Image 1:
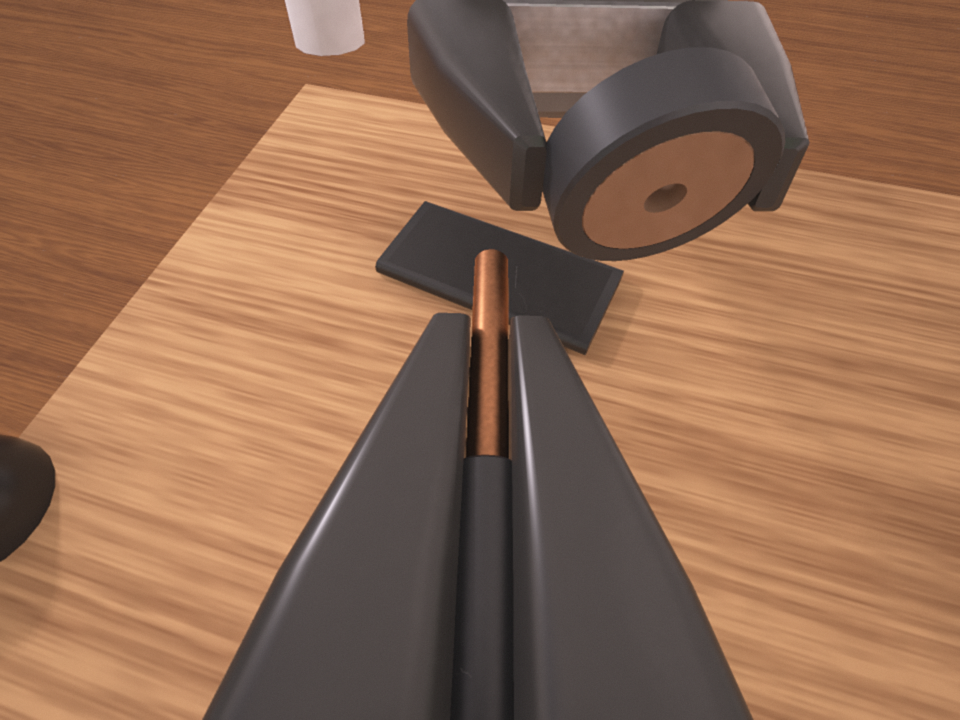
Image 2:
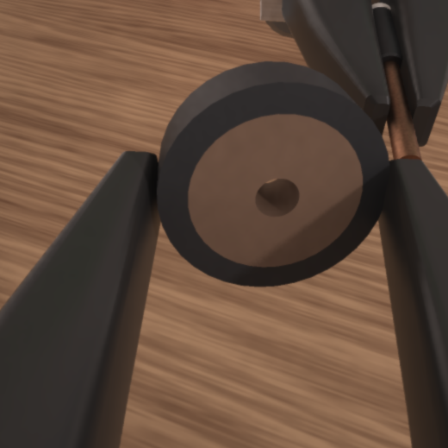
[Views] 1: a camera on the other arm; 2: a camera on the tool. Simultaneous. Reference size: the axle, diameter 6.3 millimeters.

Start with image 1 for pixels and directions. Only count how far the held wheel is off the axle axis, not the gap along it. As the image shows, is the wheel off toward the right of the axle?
Yes
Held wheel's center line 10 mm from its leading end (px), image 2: (274, 190)

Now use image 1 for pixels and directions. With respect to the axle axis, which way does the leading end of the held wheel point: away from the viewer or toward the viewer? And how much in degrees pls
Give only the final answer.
17.2 deg away

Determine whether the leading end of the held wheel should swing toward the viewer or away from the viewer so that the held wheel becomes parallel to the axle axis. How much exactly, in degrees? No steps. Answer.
17.2 deg toward
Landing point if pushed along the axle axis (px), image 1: (676, 239)
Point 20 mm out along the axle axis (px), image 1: (493, 196)
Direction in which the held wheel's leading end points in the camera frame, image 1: [0.20, 0.91, -0.37]
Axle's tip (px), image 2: (408, 165)
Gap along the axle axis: 11.7 mm
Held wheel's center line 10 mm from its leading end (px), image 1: (648, 158)
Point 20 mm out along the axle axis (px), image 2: (422, 230)

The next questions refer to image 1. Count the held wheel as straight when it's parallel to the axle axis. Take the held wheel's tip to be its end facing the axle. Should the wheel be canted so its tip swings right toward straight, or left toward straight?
Left
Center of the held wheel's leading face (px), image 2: (265, 165)
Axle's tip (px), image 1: (491, 262)

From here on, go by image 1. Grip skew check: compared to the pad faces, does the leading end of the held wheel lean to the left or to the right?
Right
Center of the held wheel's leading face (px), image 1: (665, 198)
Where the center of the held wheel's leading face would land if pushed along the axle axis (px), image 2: (269, 131)

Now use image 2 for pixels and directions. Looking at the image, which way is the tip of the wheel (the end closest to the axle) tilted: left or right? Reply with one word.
left

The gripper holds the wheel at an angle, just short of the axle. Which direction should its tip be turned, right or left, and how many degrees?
Right, 15.7 degrees
